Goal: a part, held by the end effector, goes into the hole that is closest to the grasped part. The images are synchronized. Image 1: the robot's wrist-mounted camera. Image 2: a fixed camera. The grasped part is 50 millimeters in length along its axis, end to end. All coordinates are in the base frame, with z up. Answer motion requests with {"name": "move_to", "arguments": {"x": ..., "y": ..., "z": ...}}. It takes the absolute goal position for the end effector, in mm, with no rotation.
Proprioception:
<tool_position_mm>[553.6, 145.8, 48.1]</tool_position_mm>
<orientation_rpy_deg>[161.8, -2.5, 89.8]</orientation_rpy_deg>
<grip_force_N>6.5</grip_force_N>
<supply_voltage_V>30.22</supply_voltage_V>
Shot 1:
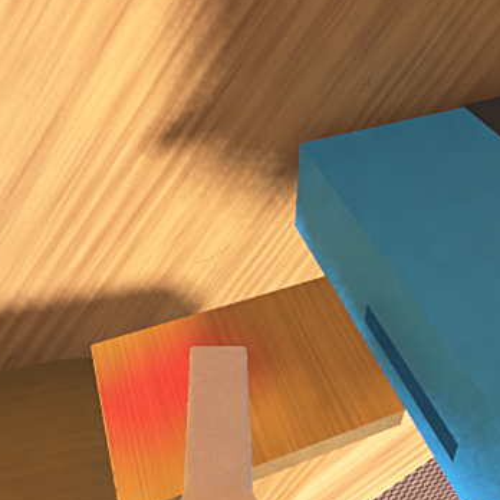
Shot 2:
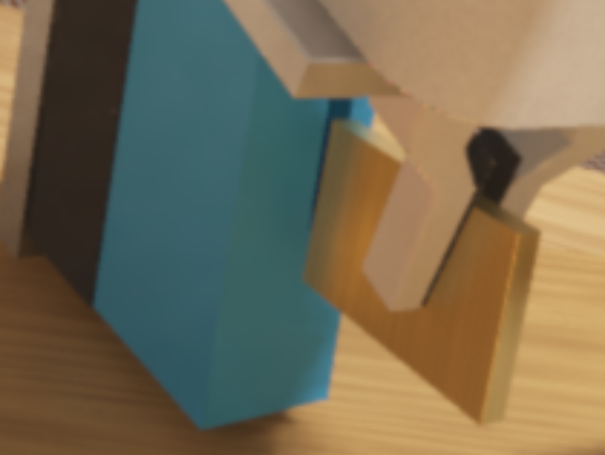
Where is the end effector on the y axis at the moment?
145.8 mm
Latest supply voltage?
30.22 V
